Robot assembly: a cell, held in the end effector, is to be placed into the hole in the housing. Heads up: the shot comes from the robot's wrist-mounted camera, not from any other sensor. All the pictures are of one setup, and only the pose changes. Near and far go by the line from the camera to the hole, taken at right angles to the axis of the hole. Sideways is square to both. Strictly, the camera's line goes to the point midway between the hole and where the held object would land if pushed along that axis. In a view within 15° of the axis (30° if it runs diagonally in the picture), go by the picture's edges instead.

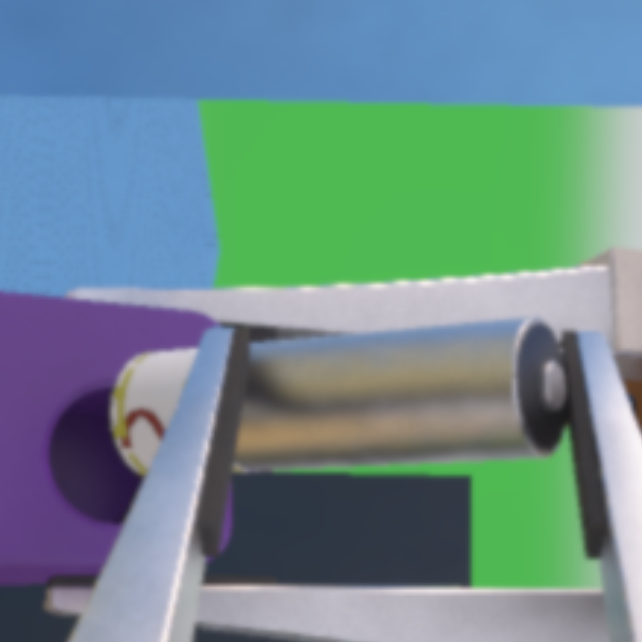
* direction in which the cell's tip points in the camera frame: [-0.89, 0.10, 0.45]
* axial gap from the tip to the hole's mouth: 10 mm

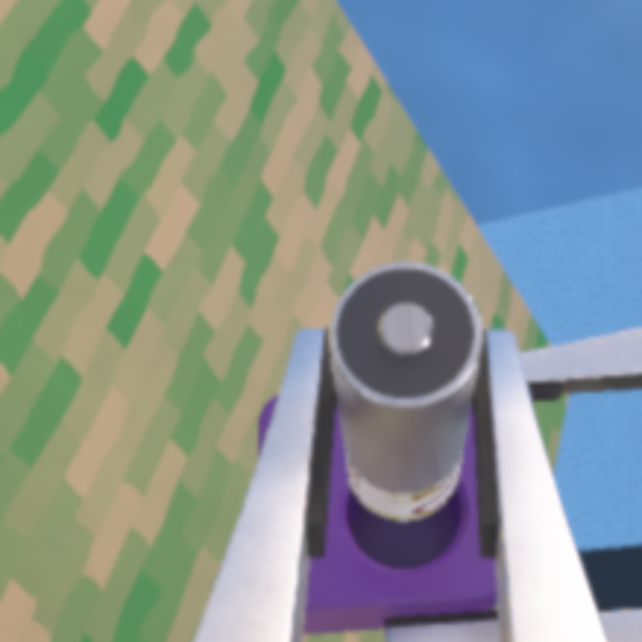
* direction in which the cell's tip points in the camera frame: [-0.02, 0.37, 0.93]
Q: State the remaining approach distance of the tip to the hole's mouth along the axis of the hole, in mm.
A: Can't tell exactly when looking along the axis: probably 10 to 31 mm. A look from the side would help.

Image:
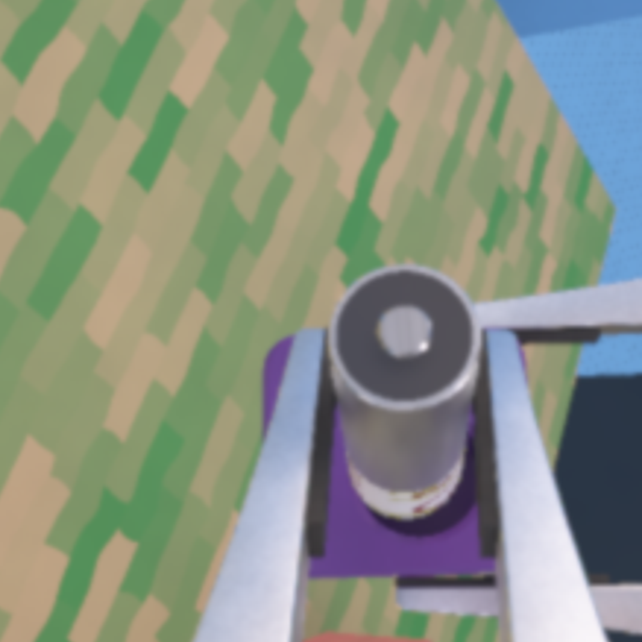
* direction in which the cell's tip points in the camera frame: [-0.02, 0.36, 0.93]
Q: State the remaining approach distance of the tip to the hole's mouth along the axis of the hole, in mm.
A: Can't tell exactly when looking along the axis: probably 0 to 12 mm. A look from the side would help.

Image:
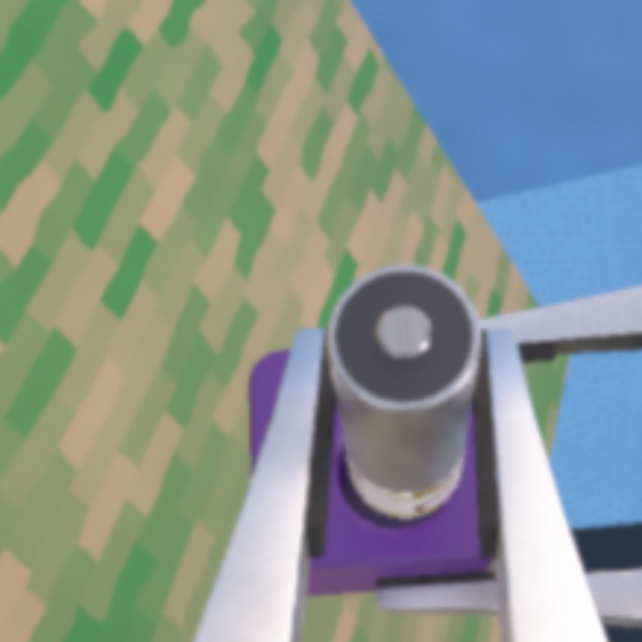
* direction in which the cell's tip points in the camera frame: [-0.02, 0.36, 0.93]
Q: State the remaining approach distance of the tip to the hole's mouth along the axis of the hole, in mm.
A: Can't tell exactly when looking along the axis: probably 6 to 27 mm. A look from the side would help.

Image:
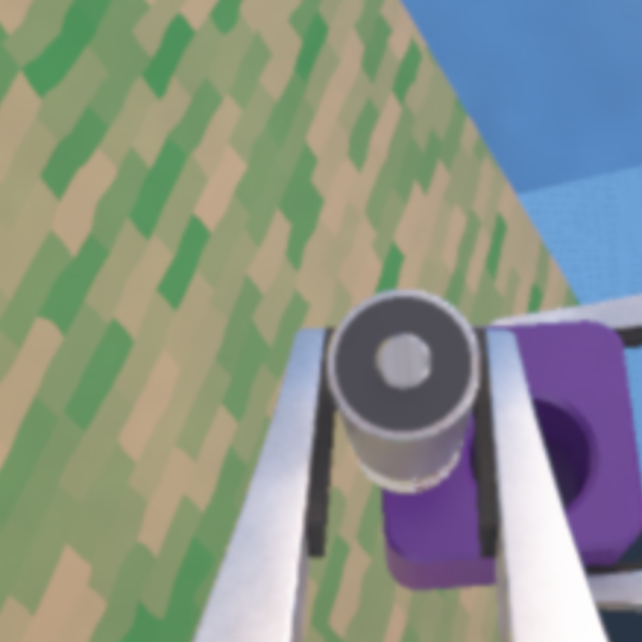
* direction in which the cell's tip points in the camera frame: [-0.01, 0.25, 0.97]
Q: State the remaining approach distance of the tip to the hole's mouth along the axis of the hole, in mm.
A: Can't tell exactly when looking along the axis: probably 0 to 17 mm. A look from the side would help.

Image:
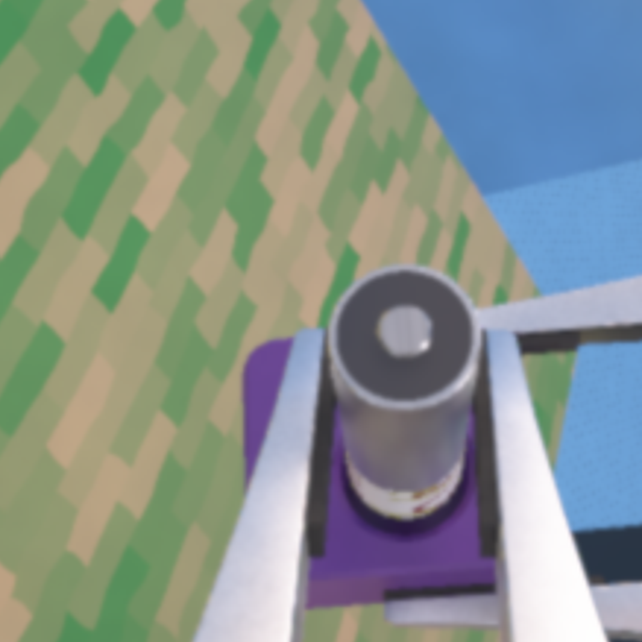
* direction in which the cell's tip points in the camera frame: [-0.02, 0.36, 0.93]
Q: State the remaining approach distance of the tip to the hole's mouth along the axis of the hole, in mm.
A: Can't tell exactly when looking along the axis: probably 0 to 8 mm. A look from the side would help.

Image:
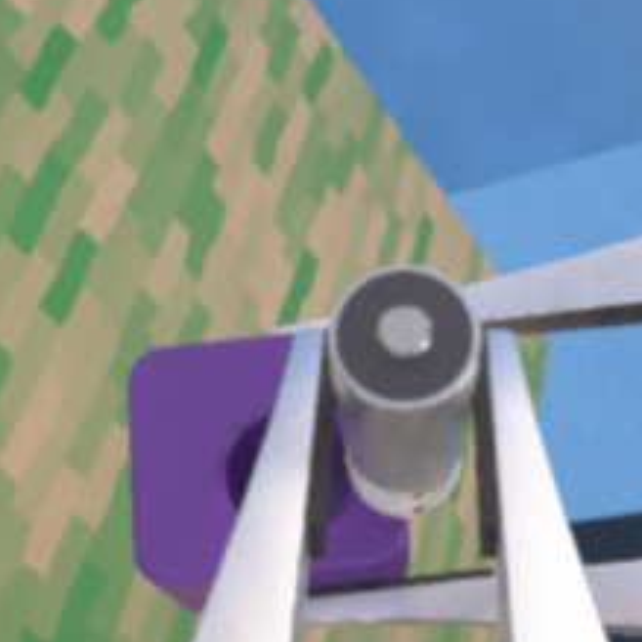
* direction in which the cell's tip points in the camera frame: [-0.02, 0.36, 0.93]
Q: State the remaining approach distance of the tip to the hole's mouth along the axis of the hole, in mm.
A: Can't tell exactly when looking along the axis: probably 0 to 11 mm. A look from the side would help.

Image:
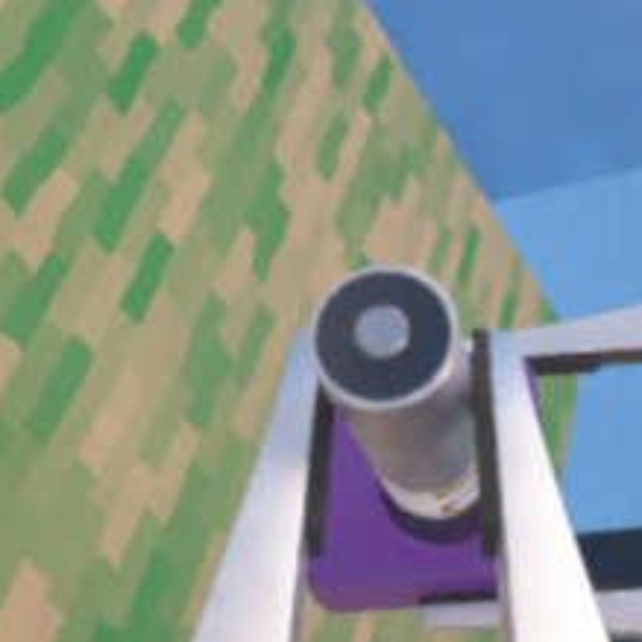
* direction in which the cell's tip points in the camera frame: [0.10, 0.36, 0.93]
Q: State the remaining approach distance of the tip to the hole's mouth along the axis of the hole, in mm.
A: Can't tell exactly when looking along the axis: probably 3 to 23 mm. A look from the side would help.
